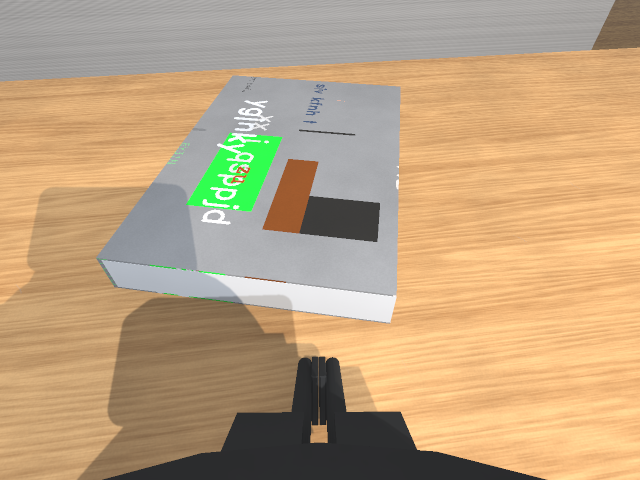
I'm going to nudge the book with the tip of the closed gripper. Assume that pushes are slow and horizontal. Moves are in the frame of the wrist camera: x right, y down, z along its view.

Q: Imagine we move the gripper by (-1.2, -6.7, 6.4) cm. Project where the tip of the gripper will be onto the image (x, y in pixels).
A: (295, 208)

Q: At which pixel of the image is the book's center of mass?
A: (289, 164)

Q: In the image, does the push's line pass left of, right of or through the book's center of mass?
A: Through it

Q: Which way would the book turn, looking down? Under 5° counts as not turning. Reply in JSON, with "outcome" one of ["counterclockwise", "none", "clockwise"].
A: {"outcome": "none"}
